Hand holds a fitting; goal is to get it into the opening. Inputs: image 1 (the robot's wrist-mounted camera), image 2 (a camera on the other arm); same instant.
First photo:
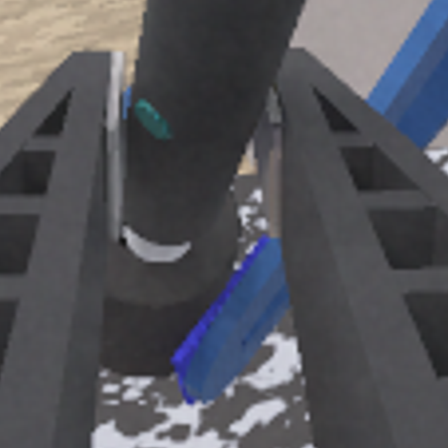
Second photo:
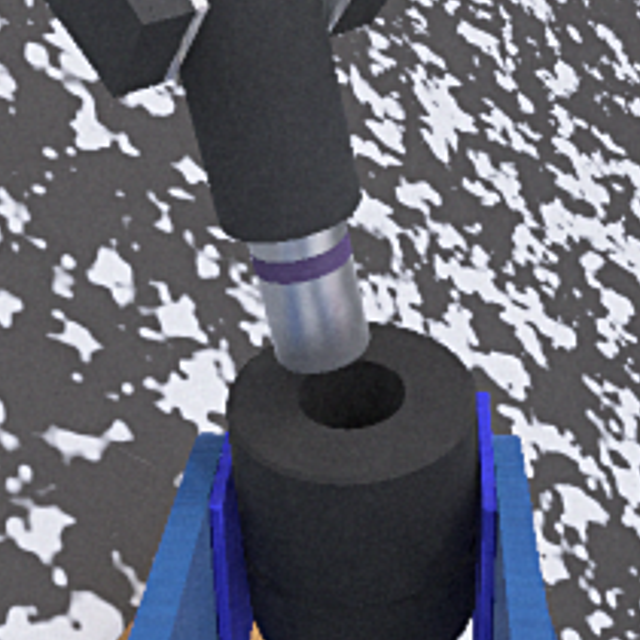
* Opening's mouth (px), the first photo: (151, 222)
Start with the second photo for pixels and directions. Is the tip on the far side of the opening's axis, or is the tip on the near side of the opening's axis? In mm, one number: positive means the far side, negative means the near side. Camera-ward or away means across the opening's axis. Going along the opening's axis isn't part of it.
1.9
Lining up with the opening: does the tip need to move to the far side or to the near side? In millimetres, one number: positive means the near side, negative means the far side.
1.9
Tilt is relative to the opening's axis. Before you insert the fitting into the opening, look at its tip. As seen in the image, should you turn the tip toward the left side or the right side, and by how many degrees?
The left side, 8 degrees
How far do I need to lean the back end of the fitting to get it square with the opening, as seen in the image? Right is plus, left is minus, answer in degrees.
8°
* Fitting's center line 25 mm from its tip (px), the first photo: (181, 151)
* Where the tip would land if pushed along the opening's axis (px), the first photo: (158, 243)
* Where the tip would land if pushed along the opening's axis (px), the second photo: (326, 380)
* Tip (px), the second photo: (323, 348)
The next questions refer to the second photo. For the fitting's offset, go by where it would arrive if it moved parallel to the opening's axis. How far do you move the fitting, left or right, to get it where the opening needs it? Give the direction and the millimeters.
2.0 mm right
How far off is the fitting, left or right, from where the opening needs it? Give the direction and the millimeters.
2.0 mm left
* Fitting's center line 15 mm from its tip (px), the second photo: (283, 178)
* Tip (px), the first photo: (159, 229)
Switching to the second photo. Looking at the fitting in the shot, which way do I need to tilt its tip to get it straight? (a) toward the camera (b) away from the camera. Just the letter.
b
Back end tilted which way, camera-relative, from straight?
Away from the camera.
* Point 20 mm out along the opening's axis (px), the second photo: (337, 178)
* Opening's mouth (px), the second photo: (351, 393)
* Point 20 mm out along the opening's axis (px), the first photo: (156, 130)
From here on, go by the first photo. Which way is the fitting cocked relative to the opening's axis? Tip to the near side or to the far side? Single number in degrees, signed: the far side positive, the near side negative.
10
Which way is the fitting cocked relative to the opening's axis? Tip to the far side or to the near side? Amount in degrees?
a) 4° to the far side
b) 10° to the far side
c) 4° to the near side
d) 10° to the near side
b
